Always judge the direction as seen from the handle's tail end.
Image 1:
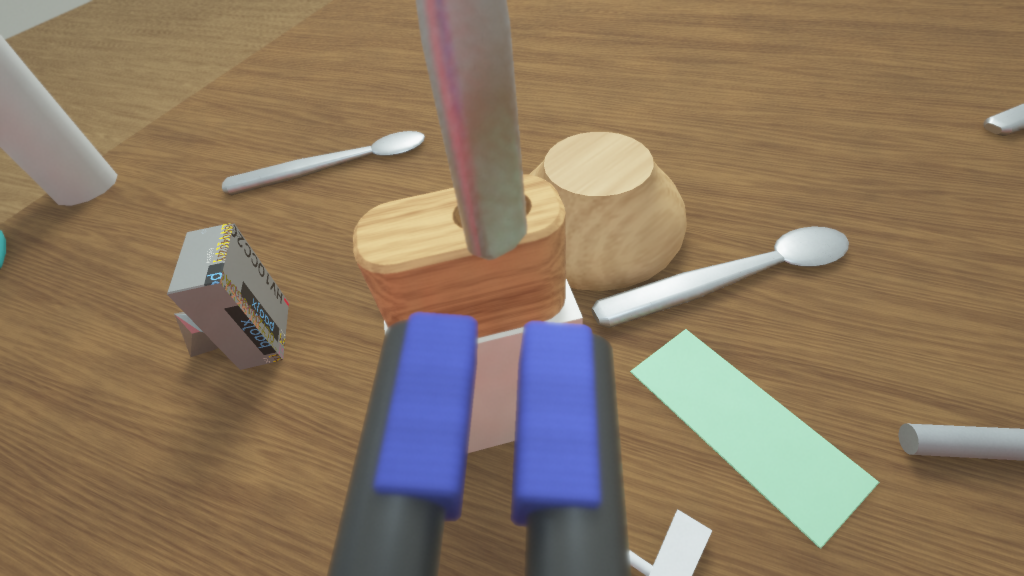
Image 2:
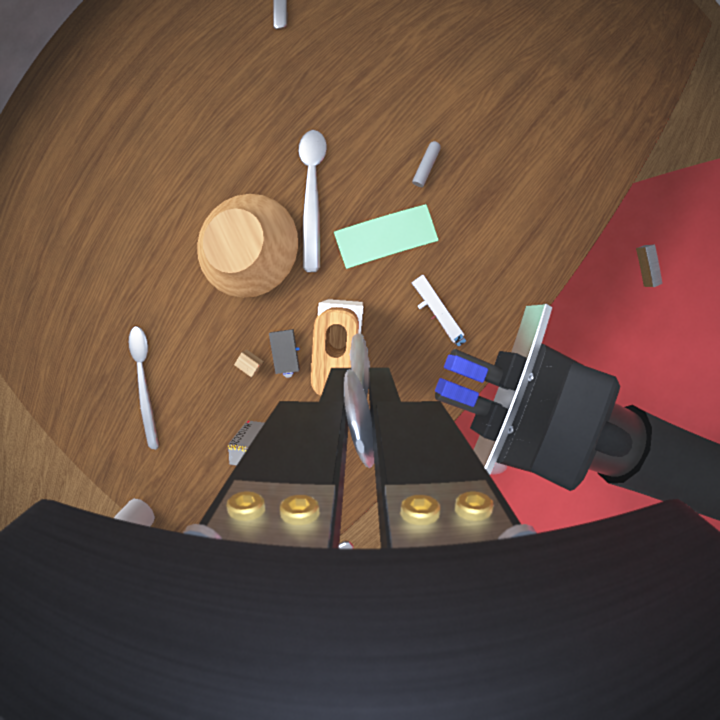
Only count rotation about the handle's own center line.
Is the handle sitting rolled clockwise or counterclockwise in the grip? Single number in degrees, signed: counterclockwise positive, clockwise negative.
+15

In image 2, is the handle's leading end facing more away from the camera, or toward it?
Away

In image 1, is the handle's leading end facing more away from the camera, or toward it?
Away
